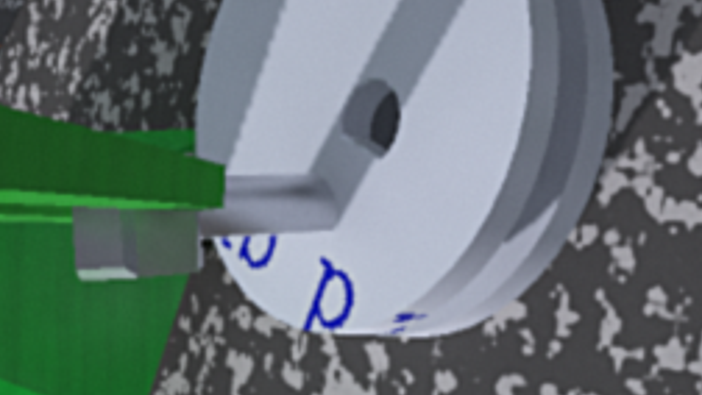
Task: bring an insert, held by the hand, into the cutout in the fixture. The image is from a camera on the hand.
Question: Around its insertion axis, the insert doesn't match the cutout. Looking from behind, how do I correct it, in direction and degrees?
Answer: Clockwise by 27°
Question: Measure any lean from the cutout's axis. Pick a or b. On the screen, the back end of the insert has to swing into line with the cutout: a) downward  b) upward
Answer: b
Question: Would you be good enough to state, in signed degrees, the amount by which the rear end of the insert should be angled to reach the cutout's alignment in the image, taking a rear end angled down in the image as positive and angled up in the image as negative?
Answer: -7°
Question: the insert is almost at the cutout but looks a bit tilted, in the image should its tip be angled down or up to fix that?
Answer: its tip should be angled down.
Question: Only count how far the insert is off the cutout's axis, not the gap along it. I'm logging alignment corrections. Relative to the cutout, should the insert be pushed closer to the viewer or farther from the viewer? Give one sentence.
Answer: It should be pushed closer to the viewer.
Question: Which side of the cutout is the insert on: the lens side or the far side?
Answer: the far side
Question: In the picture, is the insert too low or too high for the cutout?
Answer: It's too low in the picture.
